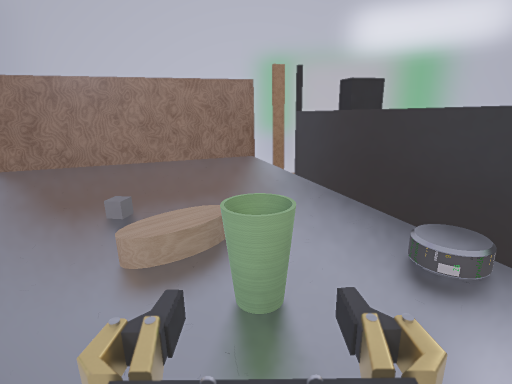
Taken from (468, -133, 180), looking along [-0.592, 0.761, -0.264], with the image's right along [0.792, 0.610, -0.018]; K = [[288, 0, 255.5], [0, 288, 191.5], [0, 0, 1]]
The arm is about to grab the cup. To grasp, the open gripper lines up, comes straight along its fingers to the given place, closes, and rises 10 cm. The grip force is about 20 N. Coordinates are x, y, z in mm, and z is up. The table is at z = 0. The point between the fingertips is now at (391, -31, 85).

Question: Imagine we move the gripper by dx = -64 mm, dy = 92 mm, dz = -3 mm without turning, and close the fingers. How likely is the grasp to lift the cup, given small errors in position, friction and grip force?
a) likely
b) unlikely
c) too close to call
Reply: a

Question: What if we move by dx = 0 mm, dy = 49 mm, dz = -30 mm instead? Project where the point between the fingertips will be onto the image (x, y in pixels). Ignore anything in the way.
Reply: (304, 303)

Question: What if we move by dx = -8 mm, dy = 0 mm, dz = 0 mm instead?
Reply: (248, 297)

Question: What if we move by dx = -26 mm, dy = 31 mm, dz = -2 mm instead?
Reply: (256, 266)

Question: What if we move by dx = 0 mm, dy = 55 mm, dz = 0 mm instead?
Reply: (310, 260)
